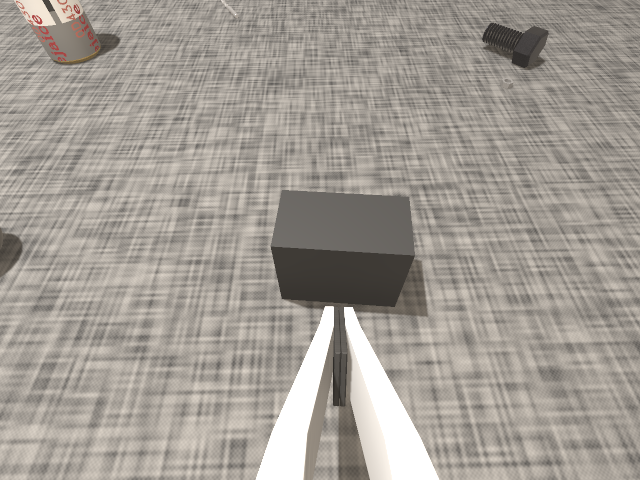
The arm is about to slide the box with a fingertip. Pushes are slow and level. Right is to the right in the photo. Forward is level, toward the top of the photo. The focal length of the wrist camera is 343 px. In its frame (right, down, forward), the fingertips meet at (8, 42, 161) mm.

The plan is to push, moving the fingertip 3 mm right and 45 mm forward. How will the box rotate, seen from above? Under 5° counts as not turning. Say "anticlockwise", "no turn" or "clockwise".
no turn
